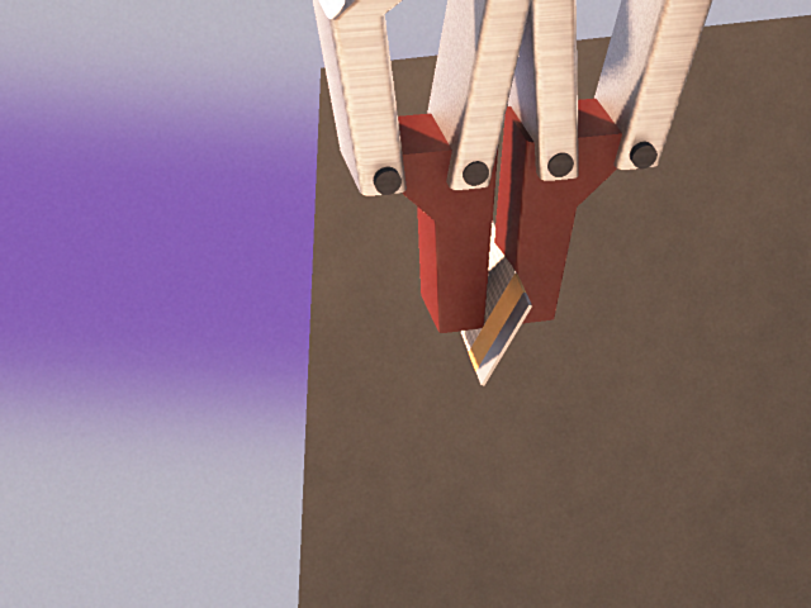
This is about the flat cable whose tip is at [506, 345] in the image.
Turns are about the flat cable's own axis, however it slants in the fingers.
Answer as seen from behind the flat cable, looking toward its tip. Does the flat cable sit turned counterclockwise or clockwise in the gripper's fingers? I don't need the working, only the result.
counterclockwise
